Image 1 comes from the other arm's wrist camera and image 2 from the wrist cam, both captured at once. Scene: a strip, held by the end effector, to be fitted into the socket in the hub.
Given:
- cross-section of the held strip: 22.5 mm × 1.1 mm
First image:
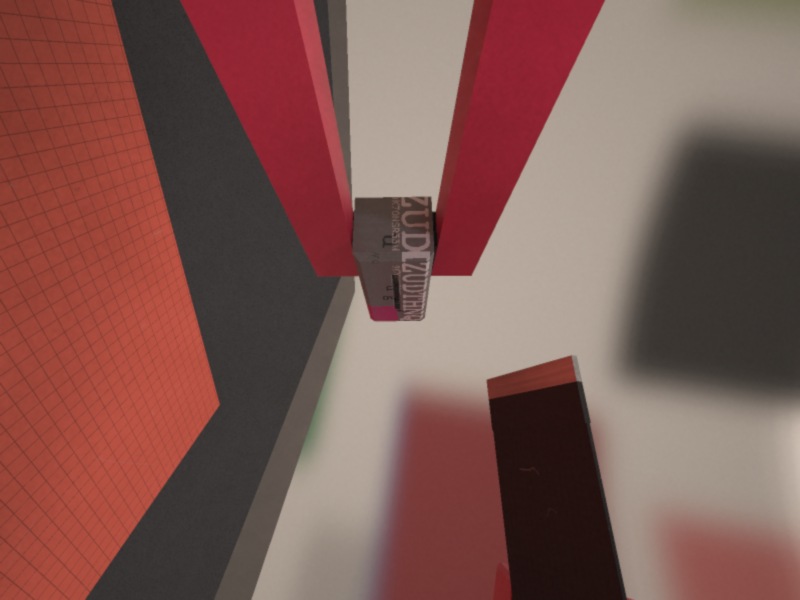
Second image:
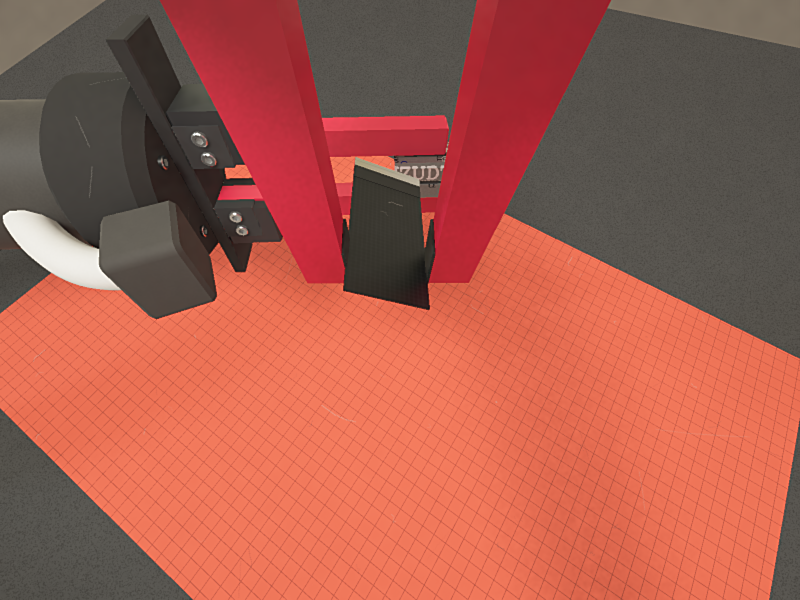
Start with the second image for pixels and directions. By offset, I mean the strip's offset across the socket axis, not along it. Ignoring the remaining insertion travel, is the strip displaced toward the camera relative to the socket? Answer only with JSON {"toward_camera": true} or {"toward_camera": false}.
{"toward_camera": true}

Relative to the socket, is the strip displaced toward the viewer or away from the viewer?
Toward the viewer
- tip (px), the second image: (387, 169)
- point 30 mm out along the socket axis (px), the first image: (397, 413)
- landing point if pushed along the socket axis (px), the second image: (387, 129)
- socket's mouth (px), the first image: (396, 294)

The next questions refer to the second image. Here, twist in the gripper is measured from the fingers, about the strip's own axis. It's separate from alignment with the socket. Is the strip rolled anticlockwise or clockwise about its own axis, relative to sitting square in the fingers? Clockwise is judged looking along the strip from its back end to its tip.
clockwise

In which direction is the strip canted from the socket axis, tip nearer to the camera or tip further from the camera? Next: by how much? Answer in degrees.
further, 1°

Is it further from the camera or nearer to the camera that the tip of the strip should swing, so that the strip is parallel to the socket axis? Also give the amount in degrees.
nearer, 1°
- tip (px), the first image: (525, 369)
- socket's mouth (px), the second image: (441, 182)
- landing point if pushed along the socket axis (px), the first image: (508, 252)

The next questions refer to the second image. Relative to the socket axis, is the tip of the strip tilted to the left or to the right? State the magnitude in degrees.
0°
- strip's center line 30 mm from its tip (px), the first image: (555, 566)
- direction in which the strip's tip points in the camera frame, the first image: [-0.03, -0.93, 0.37]
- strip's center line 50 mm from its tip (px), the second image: (388, 287)
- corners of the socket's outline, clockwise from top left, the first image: (391, 275), (398, 275), (400, 310), (394, 310)
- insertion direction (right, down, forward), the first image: [-0.01, -0.93, 0.38]

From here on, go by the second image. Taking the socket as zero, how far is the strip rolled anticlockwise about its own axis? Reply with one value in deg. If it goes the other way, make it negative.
-24
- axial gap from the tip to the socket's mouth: 24.5 mm
